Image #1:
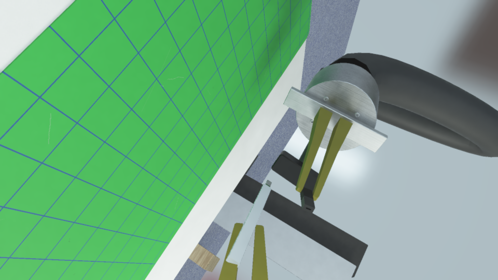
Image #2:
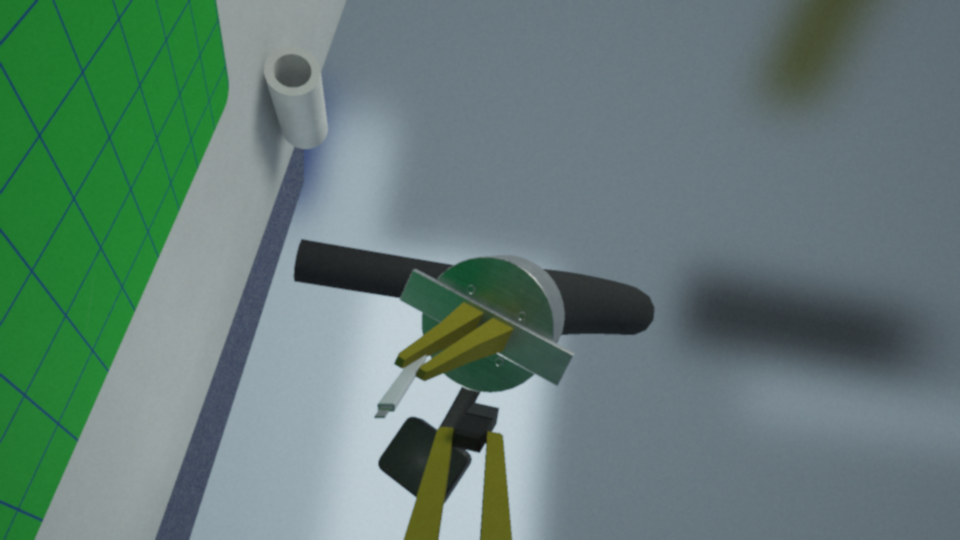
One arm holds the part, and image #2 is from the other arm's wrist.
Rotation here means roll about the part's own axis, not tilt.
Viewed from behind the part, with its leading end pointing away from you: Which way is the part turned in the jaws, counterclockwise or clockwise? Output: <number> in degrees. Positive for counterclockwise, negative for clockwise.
-26
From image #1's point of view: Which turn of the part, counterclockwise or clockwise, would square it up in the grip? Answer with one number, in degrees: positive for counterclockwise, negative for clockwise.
26
